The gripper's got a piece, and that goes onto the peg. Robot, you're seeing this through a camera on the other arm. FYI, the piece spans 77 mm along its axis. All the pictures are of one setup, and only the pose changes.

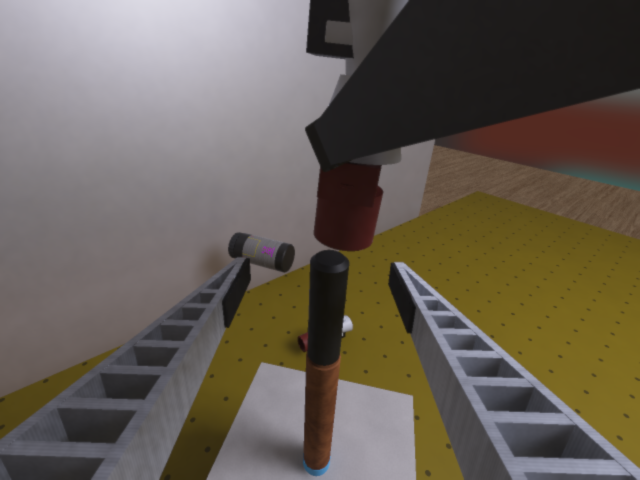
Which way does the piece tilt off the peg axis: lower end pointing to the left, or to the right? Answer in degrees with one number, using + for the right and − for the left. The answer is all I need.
-4
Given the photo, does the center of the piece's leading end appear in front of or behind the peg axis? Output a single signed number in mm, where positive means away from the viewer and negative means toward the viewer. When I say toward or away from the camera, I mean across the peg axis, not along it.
-3.8
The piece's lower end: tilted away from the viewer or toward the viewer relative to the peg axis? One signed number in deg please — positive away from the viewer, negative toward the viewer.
-1
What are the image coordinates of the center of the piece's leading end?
(342, 236)

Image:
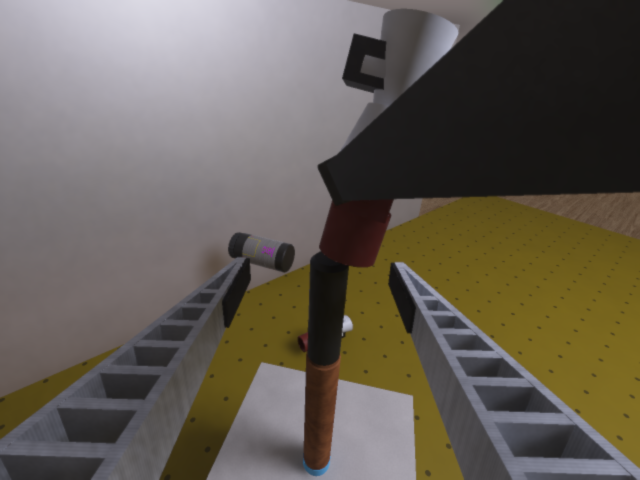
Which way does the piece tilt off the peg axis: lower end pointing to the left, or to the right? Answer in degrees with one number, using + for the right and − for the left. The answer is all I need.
-12
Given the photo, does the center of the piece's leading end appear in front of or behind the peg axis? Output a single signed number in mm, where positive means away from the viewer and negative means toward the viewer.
-4.1
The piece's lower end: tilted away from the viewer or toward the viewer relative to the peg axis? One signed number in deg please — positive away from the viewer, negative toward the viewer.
-11
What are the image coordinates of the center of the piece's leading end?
(346, 254)

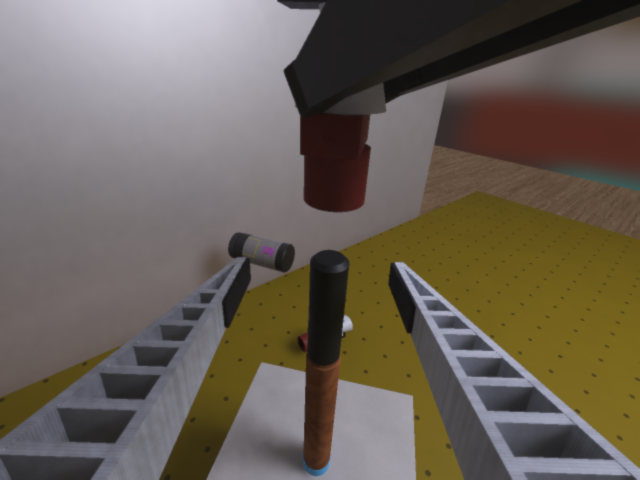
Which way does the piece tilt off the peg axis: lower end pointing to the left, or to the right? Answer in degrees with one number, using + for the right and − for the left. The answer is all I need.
0
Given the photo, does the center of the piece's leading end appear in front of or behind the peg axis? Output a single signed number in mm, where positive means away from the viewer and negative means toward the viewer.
0.0
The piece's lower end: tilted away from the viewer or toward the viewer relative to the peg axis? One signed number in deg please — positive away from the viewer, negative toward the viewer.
0
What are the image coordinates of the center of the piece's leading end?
(333, 200)

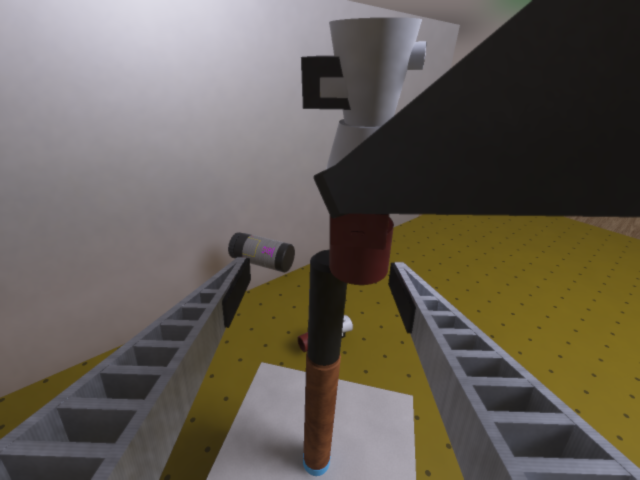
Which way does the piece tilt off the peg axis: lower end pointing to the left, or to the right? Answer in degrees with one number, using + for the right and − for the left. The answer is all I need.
3
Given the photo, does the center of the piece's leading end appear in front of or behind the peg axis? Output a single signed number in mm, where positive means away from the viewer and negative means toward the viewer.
-6.1
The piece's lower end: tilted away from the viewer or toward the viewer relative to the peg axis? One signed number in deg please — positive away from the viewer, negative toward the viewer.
2
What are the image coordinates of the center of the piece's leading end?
(358, 267)

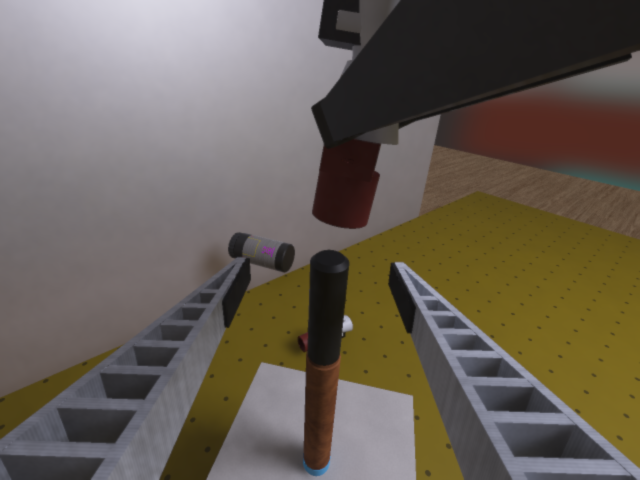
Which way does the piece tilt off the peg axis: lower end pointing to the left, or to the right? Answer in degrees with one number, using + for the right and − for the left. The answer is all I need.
-8
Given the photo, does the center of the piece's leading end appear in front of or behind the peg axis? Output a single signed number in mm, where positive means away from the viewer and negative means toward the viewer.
4.9
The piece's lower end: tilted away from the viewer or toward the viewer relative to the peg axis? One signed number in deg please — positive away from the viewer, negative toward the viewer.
-6
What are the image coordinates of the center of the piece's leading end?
(339, 217)

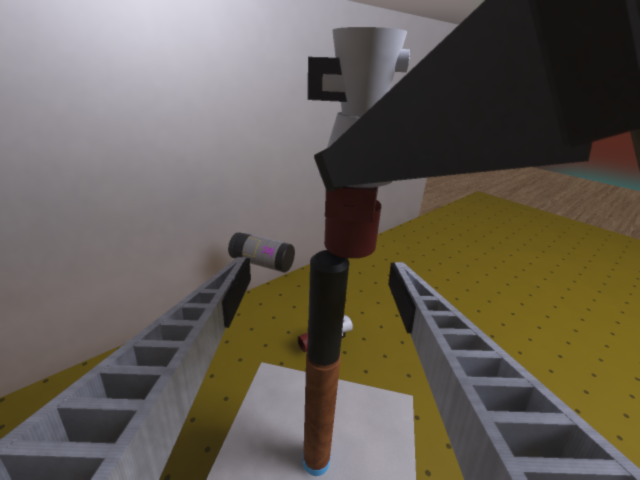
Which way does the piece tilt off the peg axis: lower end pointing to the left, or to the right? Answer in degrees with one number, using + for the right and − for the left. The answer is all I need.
1
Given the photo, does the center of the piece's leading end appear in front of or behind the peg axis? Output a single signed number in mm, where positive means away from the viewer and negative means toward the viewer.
10.8
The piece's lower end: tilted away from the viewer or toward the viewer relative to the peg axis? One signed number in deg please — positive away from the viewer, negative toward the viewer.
0
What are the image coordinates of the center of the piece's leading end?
(349, 245)

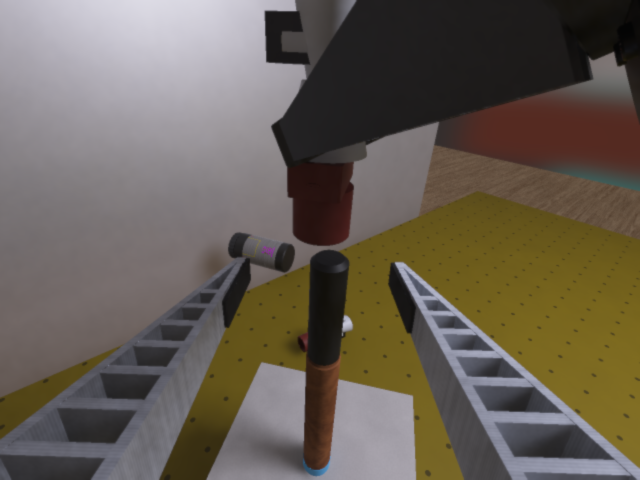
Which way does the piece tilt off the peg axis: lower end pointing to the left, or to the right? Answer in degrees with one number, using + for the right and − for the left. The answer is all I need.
0
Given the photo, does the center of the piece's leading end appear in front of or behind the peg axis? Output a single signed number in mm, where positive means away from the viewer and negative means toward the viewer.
1.6
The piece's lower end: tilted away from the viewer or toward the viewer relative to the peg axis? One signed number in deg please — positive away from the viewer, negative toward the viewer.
-1
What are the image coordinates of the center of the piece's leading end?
(320, 232)

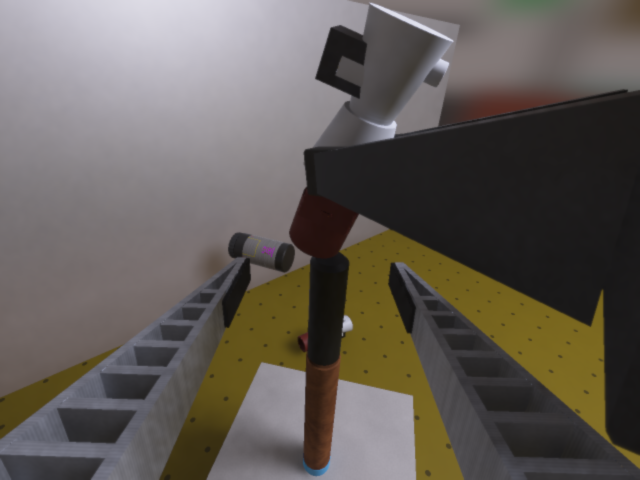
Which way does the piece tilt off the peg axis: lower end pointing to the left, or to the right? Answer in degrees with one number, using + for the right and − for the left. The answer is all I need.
-17
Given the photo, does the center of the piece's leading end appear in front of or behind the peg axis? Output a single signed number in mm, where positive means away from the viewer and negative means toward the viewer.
4.6
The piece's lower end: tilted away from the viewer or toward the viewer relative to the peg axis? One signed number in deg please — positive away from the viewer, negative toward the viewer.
12
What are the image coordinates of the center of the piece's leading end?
(315, 238)
